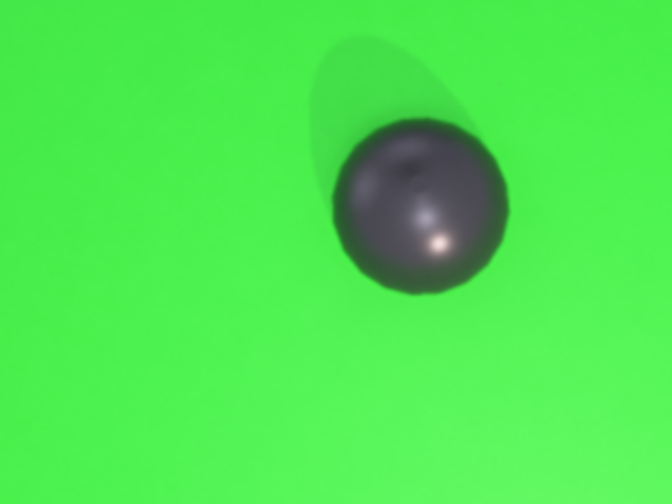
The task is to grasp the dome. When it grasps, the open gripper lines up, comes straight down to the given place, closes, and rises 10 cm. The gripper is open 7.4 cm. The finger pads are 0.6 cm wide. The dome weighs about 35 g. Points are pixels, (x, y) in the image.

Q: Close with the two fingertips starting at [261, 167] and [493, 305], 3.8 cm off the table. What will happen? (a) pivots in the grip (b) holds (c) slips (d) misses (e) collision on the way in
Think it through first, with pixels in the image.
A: Way in: clear.
Between the pads: nothing. They close 1.3 cm short of it.
Answer: d
